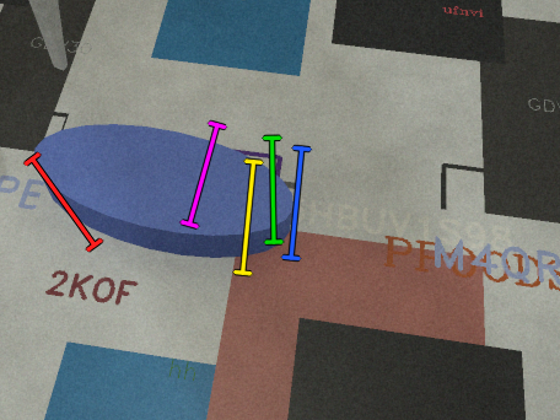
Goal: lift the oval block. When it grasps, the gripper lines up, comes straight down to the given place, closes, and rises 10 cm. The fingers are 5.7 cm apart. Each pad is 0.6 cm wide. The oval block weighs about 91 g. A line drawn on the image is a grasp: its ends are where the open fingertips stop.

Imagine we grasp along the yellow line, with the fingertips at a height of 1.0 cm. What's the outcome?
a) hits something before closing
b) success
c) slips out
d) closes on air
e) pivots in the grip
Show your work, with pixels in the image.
Open fingertips: (242, 272) and (253, 161)
Way in: clear.
The fingers overlap it by 1.1 cm from their tips.
Width at the pads: 3.9 cm
Once gripped, the pads press on it about 20° from head-on.
Weight: about 91 g
Center of mass: (163, 190), 4.0 cm horizontally from the middle of where it's gripped
The pads can hold that.
Answer: b
